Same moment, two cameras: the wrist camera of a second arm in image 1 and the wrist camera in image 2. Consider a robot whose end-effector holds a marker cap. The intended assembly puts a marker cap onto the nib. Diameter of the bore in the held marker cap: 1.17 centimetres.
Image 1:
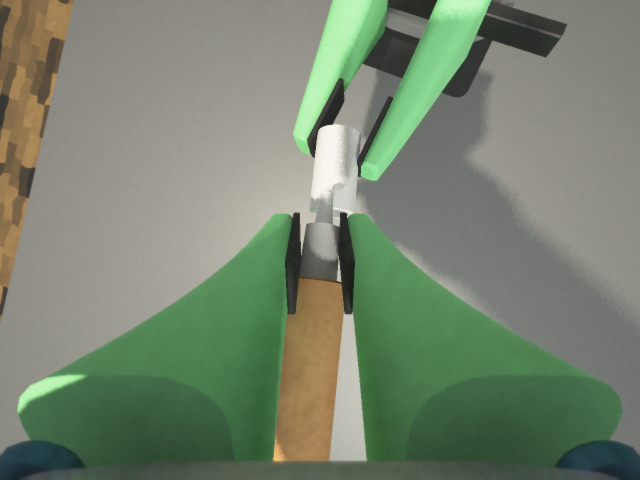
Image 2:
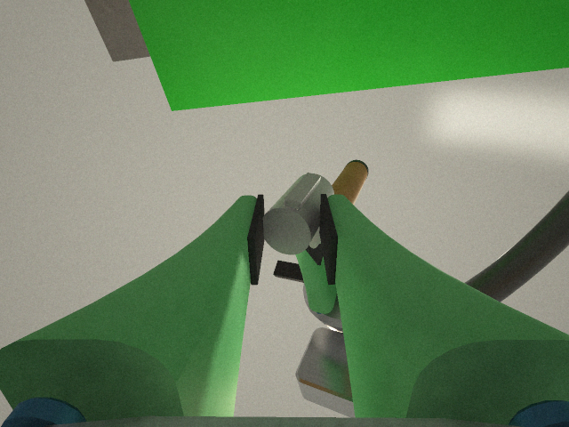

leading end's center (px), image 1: (331, 213)
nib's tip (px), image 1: (327, 193)
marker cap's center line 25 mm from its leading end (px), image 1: (338, 144)
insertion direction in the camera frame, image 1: [-0.11, 0.97, -0.21]
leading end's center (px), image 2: (313, 193)
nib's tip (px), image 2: (313, 244)
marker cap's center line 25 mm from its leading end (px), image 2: (289, 226)
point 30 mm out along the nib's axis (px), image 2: (286, 290)
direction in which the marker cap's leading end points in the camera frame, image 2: [0.36, -0.44, 0.82]
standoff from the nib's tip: 0.6 mm
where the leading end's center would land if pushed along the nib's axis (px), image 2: (313, 192)
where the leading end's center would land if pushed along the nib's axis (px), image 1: (331, 215)
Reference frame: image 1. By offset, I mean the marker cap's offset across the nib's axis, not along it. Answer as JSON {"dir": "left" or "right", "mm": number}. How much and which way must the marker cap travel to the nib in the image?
{"dir": "left", "mm": 2.0}
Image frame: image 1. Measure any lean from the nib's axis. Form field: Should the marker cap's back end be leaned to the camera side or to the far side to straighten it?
The back end should be leaned 4° to the far side.
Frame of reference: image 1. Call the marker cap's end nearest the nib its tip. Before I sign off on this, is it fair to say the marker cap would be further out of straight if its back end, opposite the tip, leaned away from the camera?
No
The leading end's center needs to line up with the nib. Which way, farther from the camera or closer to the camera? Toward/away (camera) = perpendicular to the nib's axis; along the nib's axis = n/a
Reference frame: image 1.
closer
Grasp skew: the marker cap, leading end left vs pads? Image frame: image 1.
no
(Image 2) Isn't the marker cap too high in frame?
Yes
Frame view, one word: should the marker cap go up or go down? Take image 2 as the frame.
down
